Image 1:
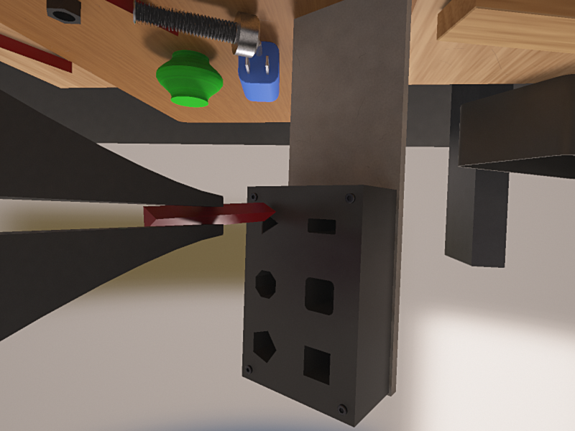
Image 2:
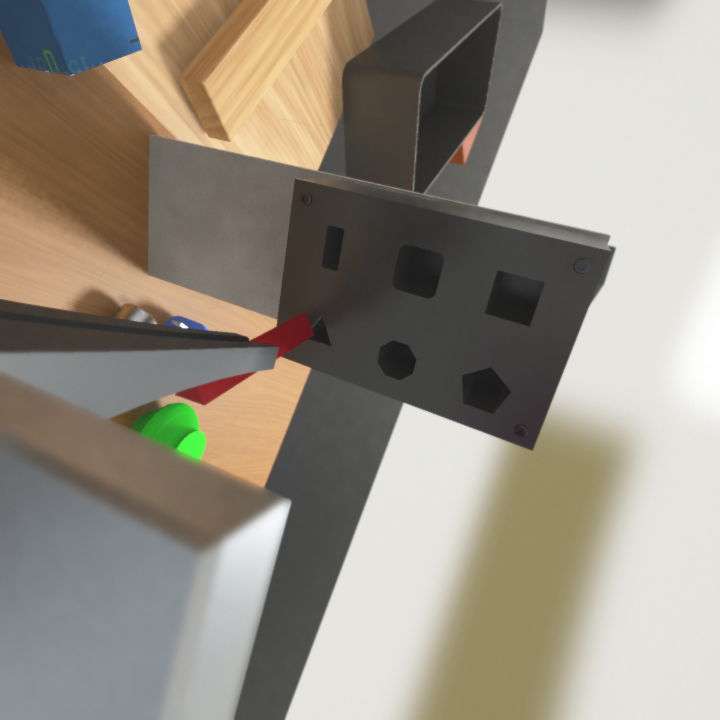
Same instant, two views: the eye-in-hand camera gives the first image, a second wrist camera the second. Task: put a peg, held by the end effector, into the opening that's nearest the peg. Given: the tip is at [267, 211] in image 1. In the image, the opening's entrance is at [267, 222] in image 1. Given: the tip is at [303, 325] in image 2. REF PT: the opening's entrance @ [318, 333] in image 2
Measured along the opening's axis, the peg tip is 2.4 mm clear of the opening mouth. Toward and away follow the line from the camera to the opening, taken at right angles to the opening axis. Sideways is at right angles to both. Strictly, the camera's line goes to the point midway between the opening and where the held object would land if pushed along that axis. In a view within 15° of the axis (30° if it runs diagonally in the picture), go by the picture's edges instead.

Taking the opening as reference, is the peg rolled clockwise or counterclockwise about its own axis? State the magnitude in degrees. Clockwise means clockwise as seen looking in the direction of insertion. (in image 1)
Counterclockwise, 2.3°
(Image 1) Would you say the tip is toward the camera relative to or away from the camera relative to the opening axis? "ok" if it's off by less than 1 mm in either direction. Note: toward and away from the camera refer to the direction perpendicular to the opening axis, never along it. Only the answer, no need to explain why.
Toward
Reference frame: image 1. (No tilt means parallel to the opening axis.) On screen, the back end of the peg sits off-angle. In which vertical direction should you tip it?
Up
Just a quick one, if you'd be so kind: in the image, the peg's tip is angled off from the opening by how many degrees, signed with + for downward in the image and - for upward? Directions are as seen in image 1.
-2.9°
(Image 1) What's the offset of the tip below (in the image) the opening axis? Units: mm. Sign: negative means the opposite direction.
-5.2
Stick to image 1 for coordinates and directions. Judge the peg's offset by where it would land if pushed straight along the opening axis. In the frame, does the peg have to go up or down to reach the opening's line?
It has to go down in the frame.
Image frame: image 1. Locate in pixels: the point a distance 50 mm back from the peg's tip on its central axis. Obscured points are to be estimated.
[178, 217]
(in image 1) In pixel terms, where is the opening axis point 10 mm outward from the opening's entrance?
[253, 222]
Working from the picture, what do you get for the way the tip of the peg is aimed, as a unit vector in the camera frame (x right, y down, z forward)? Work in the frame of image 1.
[0.62, -0.05, 0.78]
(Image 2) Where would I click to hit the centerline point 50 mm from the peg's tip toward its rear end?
[219, 373]
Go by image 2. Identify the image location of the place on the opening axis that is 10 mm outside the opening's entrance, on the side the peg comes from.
[305, 341]
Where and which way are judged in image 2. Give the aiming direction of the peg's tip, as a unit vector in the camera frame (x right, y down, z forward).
[0.37, -0.31, 0.88]
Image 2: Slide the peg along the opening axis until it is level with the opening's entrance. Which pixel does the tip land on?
[307, 323]
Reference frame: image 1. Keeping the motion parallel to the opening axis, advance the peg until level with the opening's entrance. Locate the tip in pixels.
[271, 211]
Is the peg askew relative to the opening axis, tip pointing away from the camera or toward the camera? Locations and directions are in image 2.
Away
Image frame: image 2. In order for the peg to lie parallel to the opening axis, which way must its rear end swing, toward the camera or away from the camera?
Away
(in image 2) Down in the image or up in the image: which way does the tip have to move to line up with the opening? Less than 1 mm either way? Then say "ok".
Down
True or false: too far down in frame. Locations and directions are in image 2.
False
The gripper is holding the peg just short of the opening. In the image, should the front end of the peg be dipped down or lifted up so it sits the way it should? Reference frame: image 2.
down
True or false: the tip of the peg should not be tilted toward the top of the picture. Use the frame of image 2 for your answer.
True
